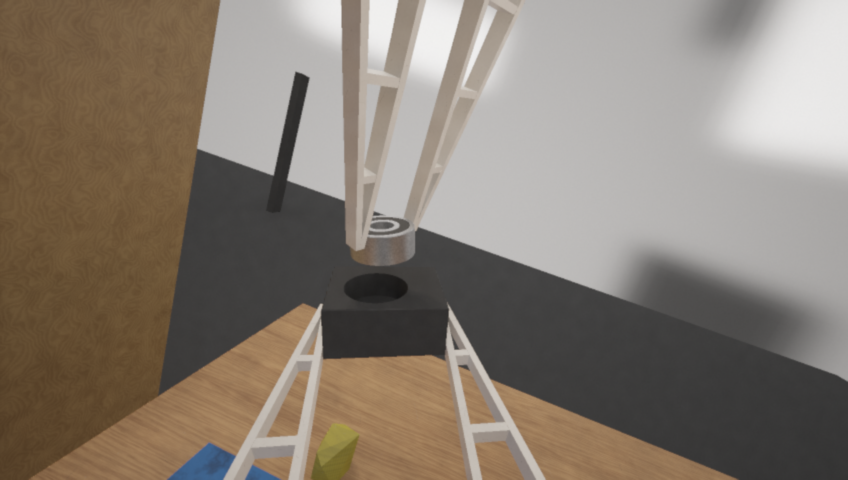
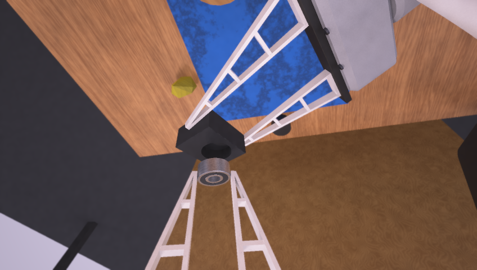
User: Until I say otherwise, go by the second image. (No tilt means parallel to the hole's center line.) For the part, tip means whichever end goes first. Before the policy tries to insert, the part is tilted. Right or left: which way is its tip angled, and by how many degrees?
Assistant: Left, 3 degrees
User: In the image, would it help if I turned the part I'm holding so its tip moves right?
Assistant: Yes
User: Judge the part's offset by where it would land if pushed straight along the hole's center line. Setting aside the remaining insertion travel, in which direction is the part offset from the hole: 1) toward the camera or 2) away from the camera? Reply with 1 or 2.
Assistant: 1
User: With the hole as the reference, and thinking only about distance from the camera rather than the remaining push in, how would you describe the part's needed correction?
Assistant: Further from the camera
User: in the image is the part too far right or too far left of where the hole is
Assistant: too far left
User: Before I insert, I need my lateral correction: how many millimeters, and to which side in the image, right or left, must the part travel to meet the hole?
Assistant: 2.3 mm, right
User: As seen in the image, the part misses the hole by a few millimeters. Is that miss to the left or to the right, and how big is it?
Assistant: To the left, 2.3 mm
